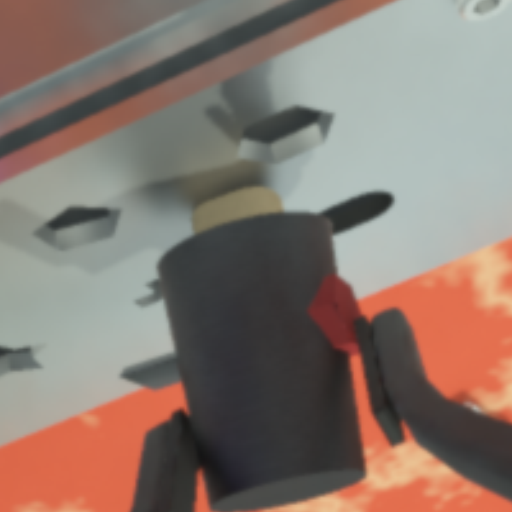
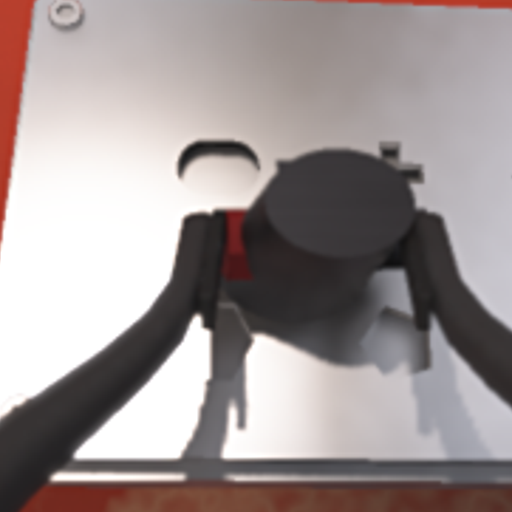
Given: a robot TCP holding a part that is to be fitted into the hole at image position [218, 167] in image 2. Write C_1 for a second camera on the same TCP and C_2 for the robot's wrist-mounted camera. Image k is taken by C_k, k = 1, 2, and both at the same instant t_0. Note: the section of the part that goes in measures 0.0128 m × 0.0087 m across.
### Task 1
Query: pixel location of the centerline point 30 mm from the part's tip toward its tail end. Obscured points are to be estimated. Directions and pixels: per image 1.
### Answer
(275, 423)

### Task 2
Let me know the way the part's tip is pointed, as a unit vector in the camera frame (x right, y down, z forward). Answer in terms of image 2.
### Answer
[-0.19, 0.44, 0.88]

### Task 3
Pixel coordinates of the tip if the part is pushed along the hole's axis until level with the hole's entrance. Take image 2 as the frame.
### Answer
(285, 275)

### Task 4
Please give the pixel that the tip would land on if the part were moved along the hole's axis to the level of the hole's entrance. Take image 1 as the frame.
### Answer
(234, 201)

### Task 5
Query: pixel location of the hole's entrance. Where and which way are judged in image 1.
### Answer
(349, 214)

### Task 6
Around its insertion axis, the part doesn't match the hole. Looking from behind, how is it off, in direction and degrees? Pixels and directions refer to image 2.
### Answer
Counter-clockwise by 5°

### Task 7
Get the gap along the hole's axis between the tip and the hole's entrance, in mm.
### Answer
0.8 mm

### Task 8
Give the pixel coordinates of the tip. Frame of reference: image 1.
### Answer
(235, 206)

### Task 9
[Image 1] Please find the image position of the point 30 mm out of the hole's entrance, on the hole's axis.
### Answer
(418, 405)

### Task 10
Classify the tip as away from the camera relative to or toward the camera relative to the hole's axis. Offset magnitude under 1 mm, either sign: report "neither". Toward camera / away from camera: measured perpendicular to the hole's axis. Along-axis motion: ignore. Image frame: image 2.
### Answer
toward

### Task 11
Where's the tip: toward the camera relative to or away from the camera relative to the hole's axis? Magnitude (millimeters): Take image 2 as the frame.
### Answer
toward, 16.5 mm

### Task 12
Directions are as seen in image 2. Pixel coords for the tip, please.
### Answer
(285, 274)

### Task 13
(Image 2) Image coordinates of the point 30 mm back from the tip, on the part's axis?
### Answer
(326, 220)

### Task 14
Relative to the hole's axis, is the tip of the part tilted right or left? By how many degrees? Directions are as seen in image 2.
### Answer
left, 6°

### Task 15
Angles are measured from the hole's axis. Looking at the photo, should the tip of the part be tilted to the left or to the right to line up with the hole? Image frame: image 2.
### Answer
To the right.

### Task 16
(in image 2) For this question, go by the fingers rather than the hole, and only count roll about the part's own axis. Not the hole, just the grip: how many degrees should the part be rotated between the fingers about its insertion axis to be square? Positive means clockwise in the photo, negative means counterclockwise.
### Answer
5°

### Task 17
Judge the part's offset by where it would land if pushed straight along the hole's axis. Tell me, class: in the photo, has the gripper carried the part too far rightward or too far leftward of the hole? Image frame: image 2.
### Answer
It has carried it too far rightward.

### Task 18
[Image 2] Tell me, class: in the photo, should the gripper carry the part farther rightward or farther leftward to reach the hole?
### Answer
It should carry it farther leftward.

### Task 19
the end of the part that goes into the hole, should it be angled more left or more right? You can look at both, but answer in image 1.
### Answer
left

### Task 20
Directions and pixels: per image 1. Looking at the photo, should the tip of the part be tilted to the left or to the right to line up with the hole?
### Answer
To the left.
